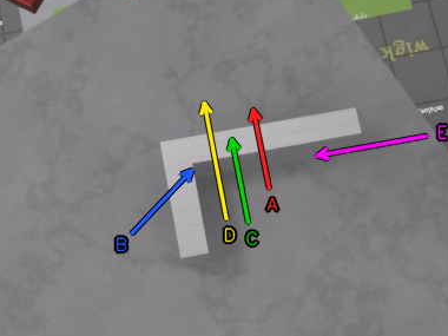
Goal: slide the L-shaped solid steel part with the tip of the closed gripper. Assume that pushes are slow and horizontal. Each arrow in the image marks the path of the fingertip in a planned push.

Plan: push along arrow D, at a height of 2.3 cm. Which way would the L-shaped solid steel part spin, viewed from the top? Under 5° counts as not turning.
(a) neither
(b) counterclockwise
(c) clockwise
c
